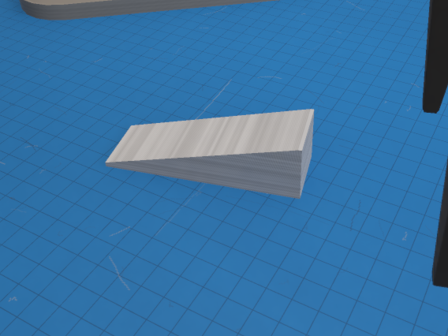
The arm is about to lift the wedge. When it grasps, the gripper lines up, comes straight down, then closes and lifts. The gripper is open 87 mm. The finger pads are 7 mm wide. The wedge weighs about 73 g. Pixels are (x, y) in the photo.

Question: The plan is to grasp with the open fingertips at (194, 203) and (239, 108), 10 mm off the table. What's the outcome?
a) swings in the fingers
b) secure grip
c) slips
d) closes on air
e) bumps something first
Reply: b
